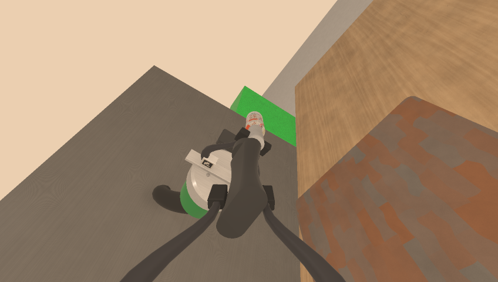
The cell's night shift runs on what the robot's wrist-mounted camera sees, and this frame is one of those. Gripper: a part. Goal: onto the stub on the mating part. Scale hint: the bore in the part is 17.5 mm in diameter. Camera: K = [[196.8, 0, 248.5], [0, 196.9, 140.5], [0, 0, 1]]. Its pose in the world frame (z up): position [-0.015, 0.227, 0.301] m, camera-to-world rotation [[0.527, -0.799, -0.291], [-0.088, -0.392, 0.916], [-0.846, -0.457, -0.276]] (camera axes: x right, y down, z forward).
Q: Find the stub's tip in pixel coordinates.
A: (255, 143)
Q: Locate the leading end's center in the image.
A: (246, 149)
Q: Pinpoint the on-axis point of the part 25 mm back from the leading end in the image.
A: (245, 161)
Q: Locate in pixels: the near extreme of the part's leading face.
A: (246, 137)
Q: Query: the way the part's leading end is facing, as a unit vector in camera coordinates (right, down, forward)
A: [0.01, -0.33, 0.94]
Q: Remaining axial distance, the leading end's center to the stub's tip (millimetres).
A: Unclear from this far: roughly 0 to 10 mm. A closer look would help.
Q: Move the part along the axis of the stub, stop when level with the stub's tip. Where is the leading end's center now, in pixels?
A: (246, 149)
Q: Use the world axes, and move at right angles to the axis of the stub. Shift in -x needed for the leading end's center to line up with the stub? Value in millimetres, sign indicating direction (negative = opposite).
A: -10
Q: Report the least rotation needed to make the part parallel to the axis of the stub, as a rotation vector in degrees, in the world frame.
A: [0, 0, 0]
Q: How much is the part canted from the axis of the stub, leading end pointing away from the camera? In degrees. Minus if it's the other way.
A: 0
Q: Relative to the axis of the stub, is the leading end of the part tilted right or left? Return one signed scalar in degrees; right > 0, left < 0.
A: 0
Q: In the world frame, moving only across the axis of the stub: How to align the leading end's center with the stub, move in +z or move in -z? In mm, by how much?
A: -z, 5 mm
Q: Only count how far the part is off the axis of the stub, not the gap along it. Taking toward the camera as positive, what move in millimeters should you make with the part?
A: 6 mm
